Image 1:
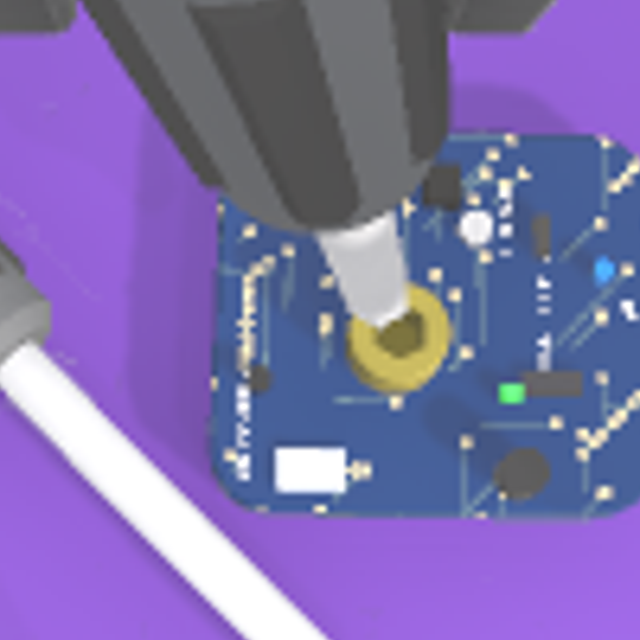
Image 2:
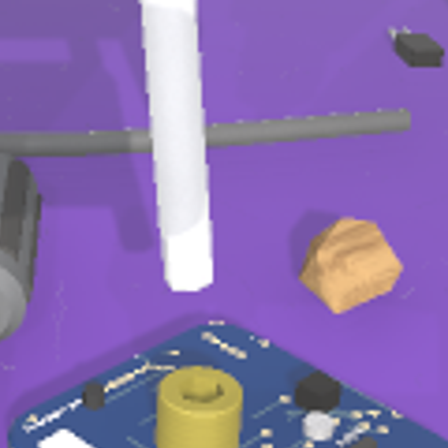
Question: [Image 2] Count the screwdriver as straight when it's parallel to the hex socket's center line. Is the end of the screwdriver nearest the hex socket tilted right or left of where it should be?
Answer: right

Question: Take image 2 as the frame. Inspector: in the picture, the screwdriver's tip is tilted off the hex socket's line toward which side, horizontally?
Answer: Right

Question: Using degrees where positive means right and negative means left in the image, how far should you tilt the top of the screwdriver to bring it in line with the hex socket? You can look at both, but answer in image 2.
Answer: 7°

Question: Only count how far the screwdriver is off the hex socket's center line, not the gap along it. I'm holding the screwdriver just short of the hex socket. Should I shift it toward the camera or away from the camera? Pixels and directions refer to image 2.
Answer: I should shift it toward the camera.

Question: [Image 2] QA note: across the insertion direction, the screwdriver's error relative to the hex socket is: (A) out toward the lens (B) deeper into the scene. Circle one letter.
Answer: B

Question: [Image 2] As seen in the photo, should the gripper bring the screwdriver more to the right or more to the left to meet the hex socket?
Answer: It should bring it more to the right.

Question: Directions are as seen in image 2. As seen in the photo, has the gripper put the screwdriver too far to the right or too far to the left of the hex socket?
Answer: It has put it too far to the left.

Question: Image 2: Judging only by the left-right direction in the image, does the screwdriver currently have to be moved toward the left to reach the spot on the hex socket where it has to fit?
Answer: No

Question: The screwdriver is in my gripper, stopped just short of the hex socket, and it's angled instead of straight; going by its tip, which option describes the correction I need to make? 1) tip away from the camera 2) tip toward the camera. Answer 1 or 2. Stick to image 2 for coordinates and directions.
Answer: 1

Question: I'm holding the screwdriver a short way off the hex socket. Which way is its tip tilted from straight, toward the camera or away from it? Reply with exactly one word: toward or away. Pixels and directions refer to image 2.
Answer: toward

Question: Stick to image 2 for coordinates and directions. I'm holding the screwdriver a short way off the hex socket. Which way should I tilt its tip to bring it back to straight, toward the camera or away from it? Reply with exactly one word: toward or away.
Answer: away
